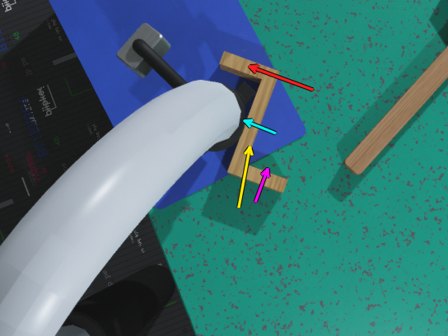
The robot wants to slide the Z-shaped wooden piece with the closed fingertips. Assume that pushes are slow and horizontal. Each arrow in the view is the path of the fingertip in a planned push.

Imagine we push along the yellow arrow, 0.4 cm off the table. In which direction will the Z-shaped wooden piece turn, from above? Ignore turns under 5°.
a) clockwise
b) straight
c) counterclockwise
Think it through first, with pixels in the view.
The push goes from (238, 206) to (249, 147).
In the view, it goes mostly up.
The center of mass is at (253, 123).
The push's line passes through the center of mass.
Pushing up, through the center of mass, slides it with almost no turn.
Answer: b
